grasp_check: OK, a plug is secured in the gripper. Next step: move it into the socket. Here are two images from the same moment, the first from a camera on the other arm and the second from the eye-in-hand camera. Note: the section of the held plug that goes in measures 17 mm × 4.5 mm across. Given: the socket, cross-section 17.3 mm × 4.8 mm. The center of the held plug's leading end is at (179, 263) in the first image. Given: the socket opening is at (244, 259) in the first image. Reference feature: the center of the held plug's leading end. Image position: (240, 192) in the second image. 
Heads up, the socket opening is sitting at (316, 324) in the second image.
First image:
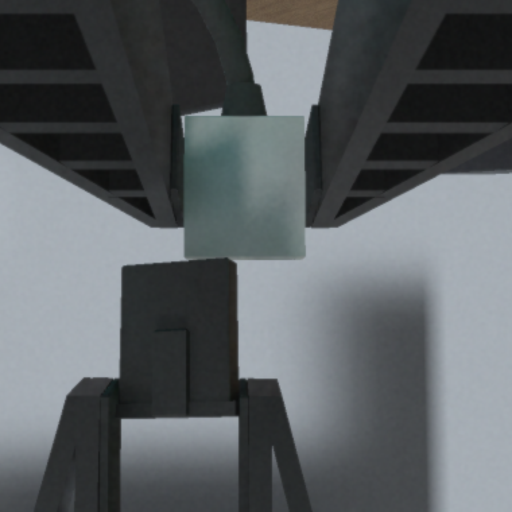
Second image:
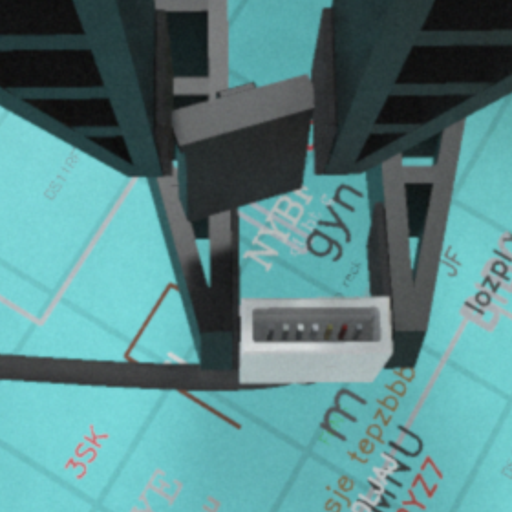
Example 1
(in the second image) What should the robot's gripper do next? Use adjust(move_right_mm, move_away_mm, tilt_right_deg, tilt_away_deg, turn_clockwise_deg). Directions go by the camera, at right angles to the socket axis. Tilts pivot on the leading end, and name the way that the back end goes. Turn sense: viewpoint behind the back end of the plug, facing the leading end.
adjust(13.1, -16.4, 1, -10, 18)
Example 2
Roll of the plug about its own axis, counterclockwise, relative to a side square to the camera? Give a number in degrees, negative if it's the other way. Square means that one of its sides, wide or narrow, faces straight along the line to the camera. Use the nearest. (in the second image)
21
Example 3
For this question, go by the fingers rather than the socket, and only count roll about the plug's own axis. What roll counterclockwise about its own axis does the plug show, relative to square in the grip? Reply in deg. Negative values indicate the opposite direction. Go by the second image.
18
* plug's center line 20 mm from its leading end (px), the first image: (178, 401)
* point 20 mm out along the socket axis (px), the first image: (244, 379)
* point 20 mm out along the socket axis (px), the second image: (328, 289)
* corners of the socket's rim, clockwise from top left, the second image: (251, 307), (379, 306), (381, 342), (252, 343)
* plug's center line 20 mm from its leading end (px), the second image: (244, 118)
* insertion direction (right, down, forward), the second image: [0.00, 0.35, 0.94]
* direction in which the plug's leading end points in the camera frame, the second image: [-0.01, 0.51, 0.86]
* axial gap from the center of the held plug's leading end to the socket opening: 1 mm
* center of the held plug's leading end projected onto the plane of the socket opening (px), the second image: (240, 195)
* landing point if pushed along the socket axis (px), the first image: (179, 257)
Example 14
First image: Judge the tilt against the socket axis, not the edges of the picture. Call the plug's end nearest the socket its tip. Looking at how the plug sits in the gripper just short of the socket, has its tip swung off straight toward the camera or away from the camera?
Its tip has swung 10° away from the camera.
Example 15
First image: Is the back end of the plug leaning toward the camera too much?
Yes
